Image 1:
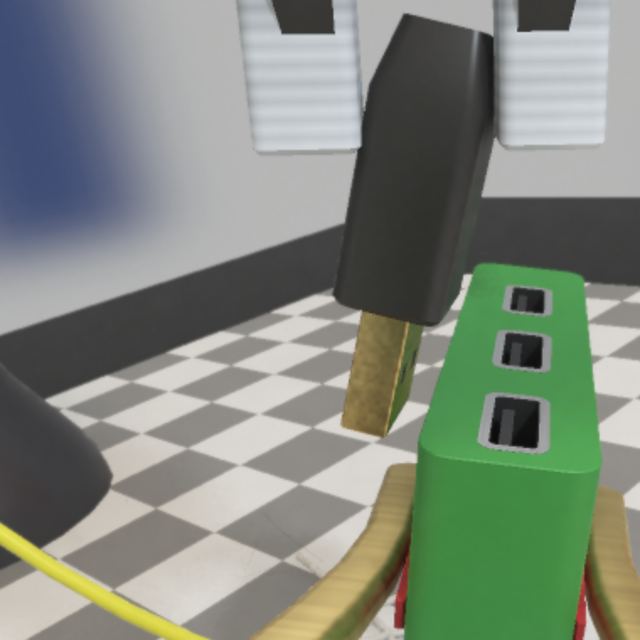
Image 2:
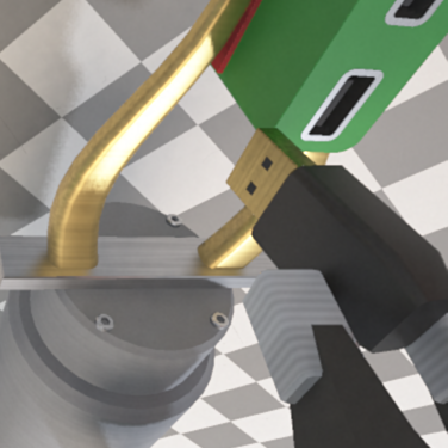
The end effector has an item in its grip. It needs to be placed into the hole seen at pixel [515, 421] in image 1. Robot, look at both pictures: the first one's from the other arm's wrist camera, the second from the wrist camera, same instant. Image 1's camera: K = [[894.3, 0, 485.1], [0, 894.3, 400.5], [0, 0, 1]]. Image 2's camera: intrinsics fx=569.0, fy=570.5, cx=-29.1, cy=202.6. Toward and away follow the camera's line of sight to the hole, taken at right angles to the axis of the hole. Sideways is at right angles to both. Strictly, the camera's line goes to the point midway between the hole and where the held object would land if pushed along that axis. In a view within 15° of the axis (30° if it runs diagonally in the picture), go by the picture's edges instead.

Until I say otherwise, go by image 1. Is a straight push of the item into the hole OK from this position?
Not yet. Tilt the item's rear end 7 degrees left and 4 degrees toward the camera, pivoting on its leading end. Roll it 3 degrees counterclockwise, as seen from its rear end. Shift the item 15 mm right and 8 mm away from the camera. Then slide it straight in.

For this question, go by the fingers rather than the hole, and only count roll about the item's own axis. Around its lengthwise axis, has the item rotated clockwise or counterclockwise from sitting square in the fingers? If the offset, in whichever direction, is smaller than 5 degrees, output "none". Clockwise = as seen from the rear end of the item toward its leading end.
Clockwise

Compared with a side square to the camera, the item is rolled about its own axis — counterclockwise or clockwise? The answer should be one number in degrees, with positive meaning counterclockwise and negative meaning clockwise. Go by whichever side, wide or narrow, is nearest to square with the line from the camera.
-9
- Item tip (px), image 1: (376, 413)
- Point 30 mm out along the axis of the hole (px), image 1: (549, 143)
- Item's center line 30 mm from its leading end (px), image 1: (437, 107)
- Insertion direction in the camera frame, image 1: [-0.10, 0.91, 0.40]
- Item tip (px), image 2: (250, 155)
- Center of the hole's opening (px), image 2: (340, 107)
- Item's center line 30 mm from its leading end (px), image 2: (376, 286)
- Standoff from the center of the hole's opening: 3 mm
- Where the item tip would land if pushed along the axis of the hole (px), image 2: (242, 143)
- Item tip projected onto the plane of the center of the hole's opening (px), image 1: (374, 441)

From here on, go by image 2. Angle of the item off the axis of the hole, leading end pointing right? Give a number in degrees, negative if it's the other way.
-8

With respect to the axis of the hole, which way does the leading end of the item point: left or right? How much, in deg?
Left, 8 degrees
